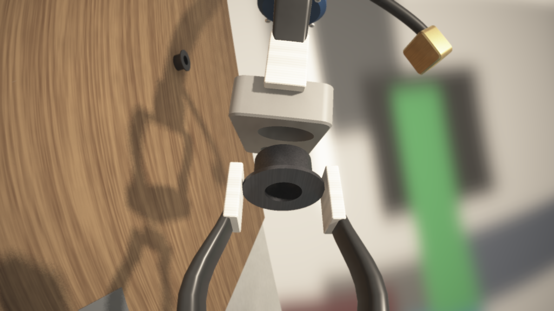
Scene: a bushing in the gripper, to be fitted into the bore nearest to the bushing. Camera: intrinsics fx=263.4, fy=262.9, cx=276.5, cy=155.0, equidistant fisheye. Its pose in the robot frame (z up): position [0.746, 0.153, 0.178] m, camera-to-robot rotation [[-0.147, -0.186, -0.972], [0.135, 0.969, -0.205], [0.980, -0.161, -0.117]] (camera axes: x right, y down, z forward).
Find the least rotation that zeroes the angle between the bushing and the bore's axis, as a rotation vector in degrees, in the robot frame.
[-9, 6, 27]
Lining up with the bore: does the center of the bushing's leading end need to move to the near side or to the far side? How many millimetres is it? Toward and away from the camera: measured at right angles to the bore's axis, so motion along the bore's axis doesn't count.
Hard to tell from this view: somewhere between 2.0 mm to the near side and 8.0 mm to the far side. I'd look again from closer, or from another side.
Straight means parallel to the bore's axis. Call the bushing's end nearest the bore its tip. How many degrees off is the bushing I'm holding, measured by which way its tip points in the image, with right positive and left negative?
-5°
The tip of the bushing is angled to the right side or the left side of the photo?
It is angled to the left side.
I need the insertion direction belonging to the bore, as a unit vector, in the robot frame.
[0.00, -0.97, 0.23]
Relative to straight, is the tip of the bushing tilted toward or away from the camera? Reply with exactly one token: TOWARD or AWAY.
AWAY
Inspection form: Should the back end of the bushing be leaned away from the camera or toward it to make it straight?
The back end should be leaned 29° away from the camera.
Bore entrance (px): (285, 134)
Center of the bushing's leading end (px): (282, 162)
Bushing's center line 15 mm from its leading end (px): (283, 185)
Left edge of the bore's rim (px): (257, 132)
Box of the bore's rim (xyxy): [257, 126, 313, 141]
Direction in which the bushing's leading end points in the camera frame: [0.00, -0.78, 0.63]
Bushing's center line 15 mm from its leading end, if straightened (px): (280, 189)
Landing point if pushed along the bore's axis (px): (285, 134)
